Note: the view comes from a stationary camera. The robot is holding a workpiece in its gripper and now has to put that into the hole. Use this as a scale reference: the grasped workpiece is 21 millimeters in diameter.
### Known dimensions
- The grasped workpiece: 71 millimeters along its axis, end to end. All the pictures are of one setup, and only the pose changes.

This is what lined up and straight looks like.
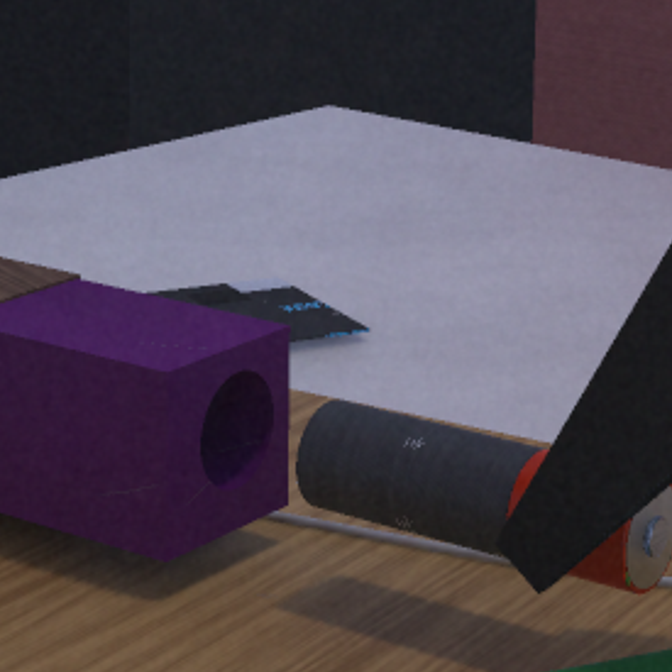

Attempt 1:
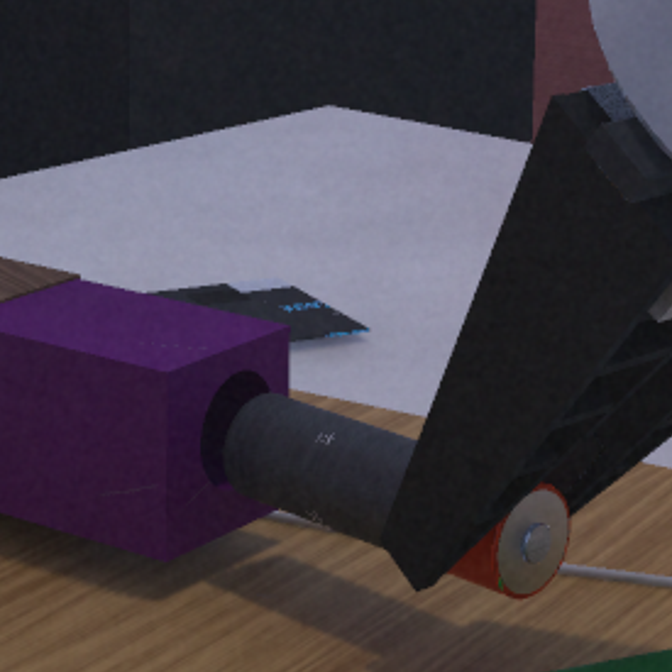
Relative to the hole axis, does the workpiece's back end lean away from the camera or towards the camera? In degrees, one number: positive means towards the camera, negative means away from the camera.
+9
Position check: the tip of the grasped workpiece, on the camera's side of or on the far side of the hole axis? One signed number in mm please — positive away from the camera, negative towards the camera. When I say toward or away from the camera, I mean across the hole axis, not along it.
+2.4
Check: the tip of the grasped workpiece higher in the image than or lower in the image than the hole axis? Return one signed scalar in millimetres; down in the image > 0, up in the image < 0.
+1.6

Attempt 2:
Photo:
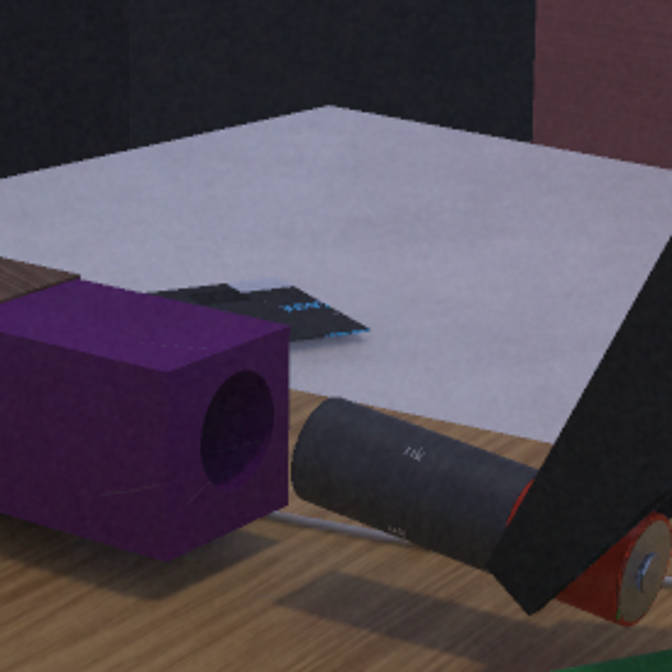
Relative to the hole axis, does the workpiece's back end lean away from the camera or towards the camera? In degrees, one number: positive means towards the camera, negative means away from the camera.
-4
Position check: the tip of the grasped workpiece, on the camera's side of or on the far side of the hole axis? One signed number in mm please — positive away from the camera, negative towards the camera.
+1.0
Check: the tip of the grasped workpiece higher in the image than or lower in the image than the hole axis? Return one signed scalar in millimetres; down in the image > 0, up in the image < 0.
-0.6

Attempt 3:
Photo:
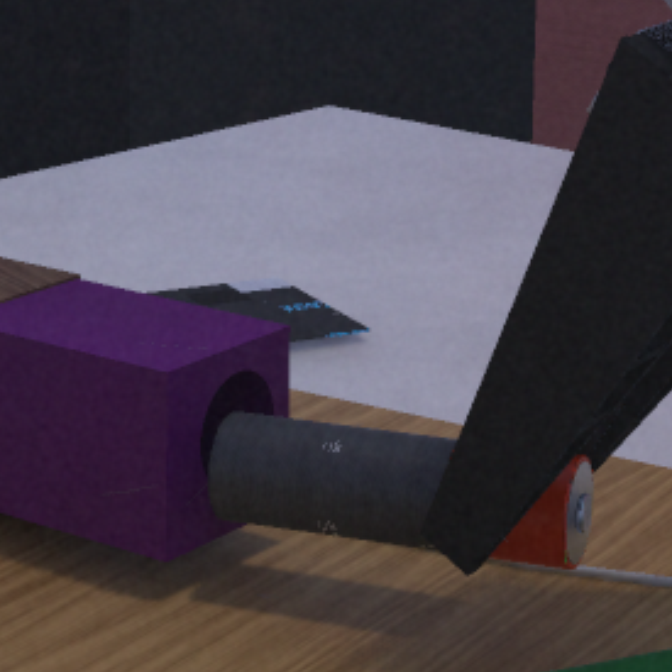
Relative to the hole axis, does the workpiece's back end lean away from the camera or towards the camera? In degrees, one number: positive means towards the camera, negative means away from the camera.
-13
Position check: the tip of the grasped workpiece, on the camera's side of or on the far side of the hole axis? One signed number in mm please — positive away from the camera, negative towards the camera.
-5.1
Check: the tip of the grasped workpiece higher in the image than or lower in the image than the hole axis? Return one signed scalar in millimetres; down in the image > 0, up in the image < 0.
+7.1

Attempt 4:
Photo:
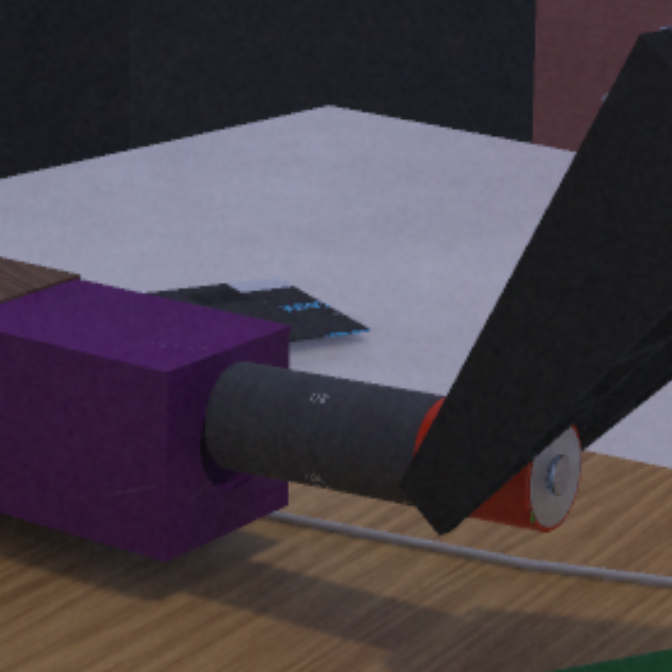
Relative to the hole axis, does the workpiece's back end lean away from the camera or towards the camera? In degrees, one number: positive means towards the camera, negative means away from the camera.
-1
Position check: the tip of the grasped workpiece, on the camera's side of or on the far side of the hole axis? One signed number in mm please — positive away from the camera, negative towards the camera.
-6.2
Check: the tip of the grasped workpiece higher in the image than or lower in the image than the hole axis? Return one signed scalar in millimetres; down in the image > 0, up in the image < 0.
-2.7
